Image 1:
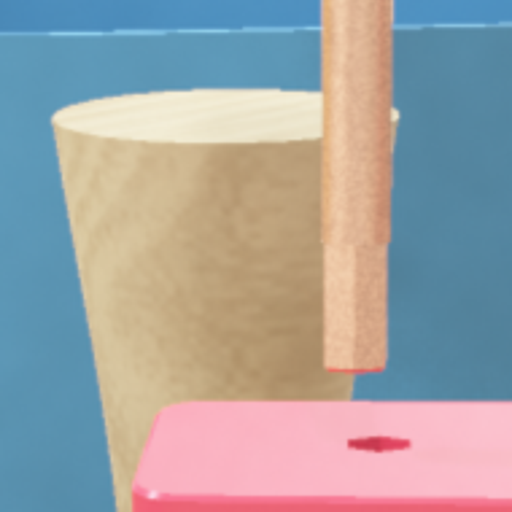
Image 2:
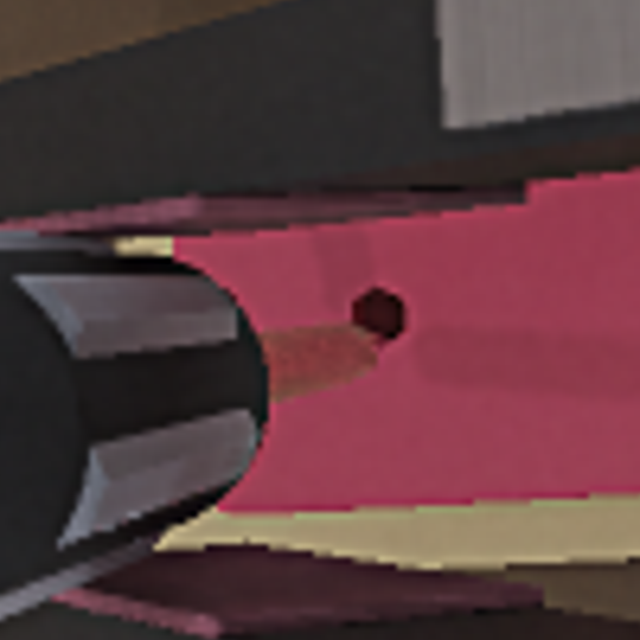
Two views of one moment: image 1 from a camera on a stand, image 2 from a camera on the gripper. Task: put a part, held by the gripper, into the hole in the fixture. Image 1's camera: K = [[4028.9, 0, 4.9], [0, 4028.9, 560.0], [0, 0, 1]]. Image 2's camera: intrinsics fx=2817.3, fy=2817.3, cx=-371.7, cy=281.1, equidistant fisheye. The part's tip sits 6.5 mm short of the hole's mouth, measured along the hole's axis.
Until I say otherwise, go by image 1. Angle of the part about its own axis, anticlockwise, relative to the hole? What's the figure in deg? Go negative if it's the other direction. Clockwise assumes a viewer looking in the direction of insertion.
-1

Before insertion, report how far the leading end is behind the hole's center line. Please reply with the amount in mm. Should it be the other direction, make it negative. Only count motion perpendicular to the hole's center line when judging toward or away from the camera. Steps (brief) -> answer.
Leading end at (355, 369), hole at (378, 444)
Gap along the axis ≈ 6.5 mm
Pushed straight in, it lands at (354, 450)
Its miss has a component of 6.3 px toward the viewer
Scale that way ≈ 2.95 px/mm
Offset = 6.3 / 2.95 = 2.1 mm
So: -2.1

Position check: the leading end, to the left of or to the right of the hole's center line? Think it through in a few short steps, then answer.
Leading end at (355, 369), hole at (378, 444)
Gap along the axis ≈ 6.5 mm
Pushed straight in, it lands at (354, 450)
Its miss has a component of 24.1 px to the left
Scale that way ≈ 12.74 px/mm
Offset = 24.1 / 12.74 = 1.9 mm
So: left

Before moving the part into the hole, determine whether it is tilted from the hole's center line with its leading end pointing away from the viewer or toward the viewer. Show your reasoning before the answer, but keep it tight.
If it were straight, the part would be seen about 78° from end-on
It's seen about 83° from end-on
Its tail end leans 83 - 78 = 5° away from the viewer, so its leading end points toward the viewer
So: toward
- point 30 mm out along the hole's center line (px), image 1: (381, 65)
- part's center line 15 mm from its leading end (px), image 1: (356, 177)
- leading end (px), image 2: (350, 351)
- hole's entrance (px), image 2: (378, 317)
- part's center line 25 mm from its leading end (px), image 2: (303, 360)
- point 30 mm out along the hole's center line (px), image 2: (328, 359)
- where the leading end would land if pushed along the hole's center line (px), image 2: (360, 342)

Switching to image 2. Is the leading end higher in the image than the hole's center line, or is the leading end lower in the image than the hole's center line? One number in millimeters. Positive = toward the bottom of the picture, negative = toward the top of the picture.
2.4
